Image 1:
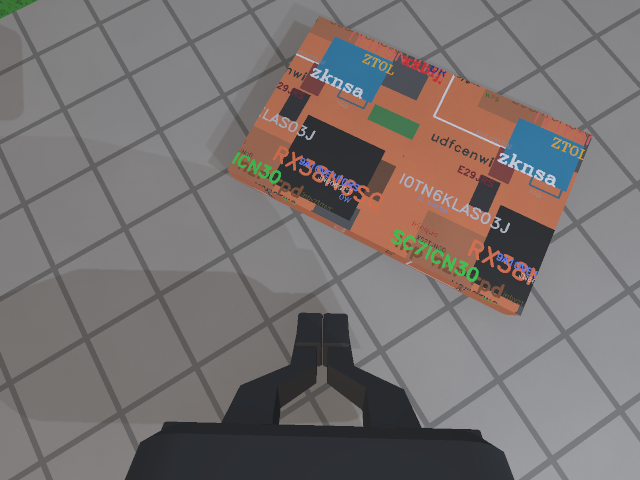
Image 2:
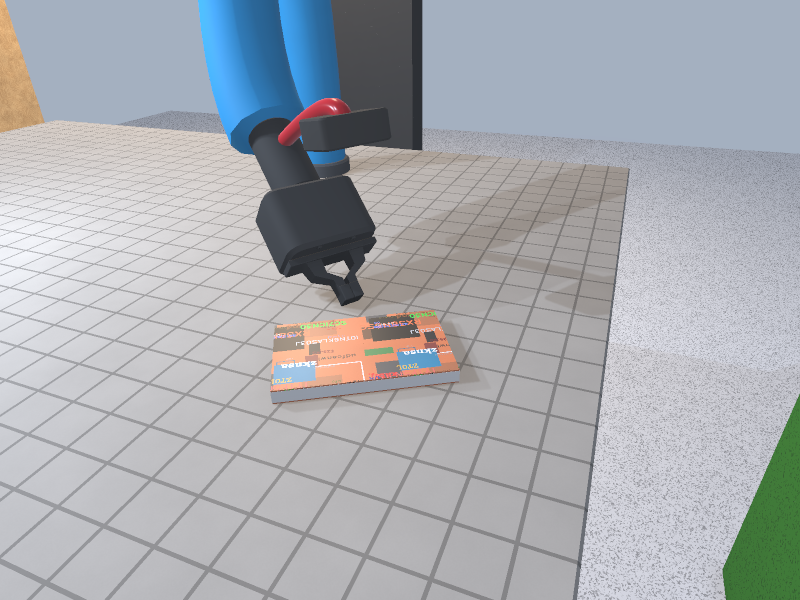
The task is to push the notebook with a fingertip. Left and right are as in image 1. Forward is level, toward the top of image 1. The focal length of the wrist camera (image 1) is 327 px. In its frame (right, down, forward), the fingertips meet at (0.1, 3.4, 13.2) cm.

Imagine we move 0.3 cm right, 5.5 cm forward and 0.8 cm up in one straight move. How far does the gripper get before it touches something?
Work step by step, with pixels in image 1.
Path of the gripper's tip: (322, 324) to (328, 189)
Height above the table: 0.6 cm to 1.4 cm
After 3.9 cm, a finger hits the notebook at (349, 230).
Answer: About 3.9 cm
